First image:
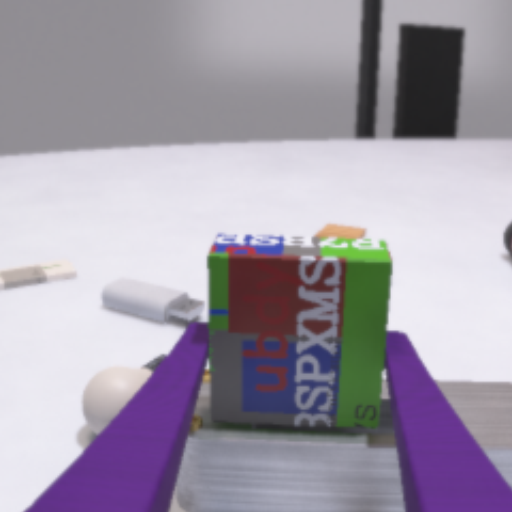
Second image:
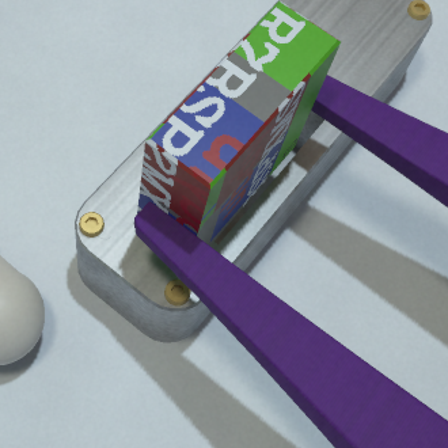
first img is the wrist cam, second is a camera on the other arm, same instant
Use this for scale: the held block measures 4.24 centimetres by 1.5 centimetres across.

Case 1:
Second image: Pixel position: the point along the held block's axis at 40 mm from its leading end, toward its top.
[242, 103]

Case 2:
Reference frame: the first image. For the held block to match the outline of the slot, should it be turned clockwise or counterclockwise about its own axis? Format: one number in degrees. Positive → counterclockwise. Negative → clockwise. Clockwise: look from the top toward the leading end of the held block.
0.0

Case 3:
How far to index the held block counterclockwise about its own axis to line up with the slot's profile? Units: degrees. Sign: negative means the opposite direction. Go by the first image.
0.0

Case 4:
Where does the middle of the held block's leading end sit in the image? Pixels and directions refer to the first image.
[295, 411]

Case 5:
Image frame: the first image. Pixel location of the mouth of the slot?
[341, 413]

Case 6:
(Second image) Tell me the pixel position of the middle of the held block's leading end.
[216, 189]

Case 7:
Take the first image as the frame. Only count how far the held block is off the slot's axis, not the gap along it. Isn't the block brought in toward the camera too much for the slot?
Yes

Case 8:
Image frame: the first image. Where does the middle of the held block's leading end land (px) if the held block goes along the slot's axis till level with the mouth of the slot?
[294, 412]

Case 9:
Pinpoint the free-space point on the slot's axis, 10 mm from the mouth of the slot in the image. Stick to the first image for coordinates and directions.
[343, 380]

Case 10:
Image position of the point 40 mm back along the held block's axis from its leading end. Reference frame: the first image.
[300, 268]

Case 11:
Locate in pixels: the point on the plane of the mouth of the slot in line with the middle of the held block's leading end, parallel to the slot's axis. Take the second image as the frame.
[216, 190]

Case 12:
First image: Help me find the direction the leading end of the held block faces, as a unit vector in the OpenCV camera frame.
[-0.03, 0.92, 0.39]

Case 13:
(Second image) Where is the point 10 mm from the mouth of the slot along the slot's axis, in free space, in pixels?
[251, 135]

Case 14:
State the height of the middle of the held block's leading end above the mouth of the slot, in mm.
0.4 mm

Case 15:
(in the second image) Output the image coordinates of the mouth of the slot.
[245, 155]

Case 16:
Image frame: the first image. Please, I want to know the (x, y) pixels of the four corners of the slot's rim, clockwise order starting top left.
[256, 392], [422, 399], [431, 435], [251, 428]

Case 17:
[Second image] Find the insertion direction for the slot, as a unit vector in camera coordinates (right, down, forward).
[-0.04, 0.46, 0.89]

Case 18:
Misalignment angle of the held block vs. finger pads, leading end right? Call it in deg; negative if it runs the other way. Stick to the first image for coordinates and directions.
0.4

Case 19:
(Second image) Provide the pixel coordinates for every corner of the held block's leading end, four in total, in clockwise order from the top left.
[244, 116], [290, 148], [185, 270], [138, 233]

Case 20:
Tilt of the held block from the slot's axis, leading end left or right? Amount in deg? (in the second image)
Left, 0.7°
